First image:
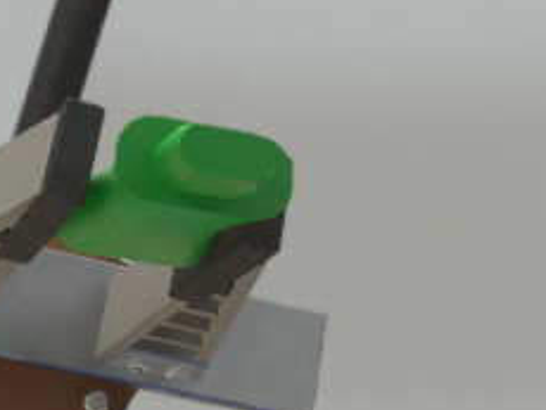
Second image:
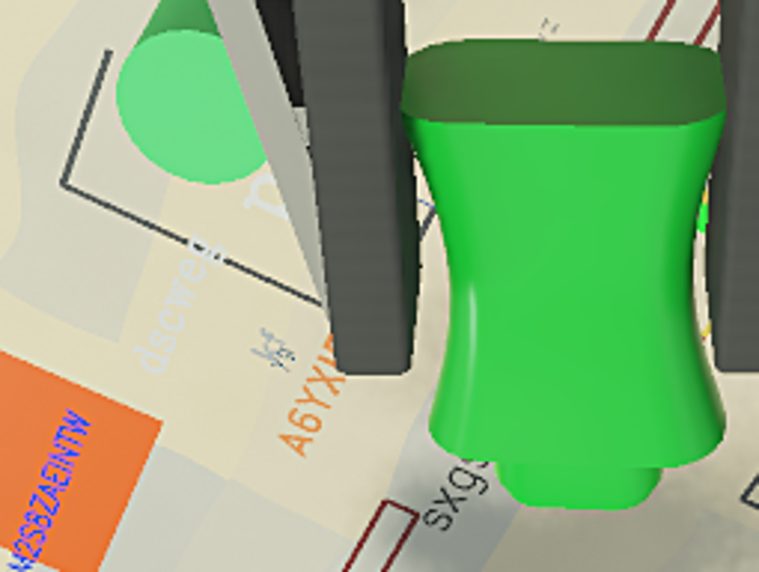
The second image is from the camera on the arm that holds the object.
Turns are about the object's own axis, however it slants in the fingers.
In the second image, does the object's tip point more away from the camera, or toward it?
Away
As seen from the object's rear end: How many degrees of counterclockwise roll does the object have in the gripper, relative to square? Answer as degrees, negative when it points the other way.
-5.4
